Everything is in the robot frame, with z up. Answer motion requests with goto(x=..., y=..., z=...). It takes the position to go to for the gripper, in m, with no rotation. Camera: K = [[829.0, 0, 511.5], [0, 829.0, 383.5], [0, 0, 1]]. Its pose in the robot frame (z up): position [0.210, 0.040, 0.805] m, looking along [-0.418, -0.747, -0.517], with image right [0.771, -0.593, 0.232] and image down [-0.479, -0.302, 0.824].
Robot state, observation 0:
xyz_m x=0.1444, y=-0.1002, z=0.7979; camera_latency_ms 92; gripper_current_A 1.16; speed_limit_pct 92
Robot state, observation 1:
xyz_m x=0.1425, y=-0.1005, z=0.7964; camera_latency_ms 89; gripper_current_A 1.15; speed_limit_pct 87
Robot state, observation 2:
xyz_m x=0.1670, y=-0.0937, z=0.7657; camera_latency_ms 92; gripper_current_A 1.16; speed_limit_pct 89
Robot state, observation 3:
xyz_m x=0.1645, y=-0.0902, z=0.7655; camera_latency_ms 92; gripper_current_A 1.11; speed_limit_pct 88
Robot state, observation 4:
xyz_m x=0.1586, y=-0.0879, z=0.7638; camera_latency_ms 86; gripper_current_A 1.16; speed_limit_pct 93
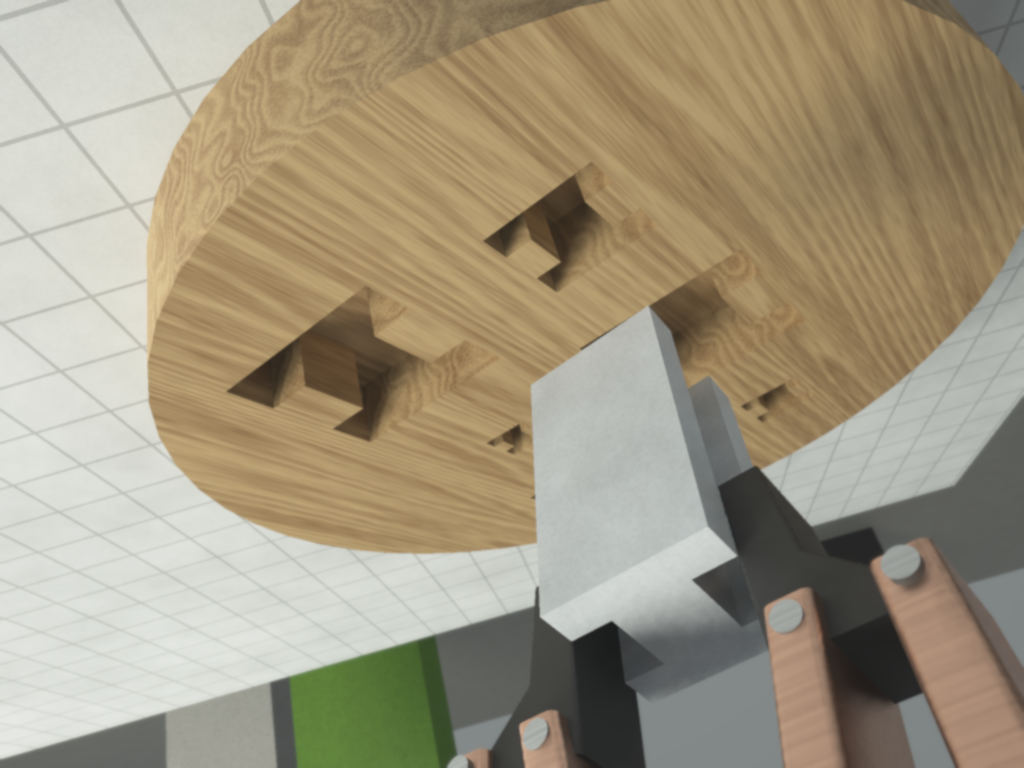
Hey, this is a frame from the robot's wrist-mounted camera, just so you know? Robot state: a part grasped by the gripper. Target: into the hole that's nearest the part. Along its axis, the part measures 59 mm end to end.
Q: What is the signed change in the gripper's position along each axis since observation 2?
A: x=-0.0084, y=0.0058, z=-0.0019

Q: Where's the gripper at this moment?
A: x=0.1586, y=-0.0879, z=0.7638

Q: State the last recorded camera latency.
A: 86 ms

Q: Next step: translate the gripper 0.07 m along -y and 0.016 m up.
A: goto(x=0.1586, y=-0.1579, z=0.7798)
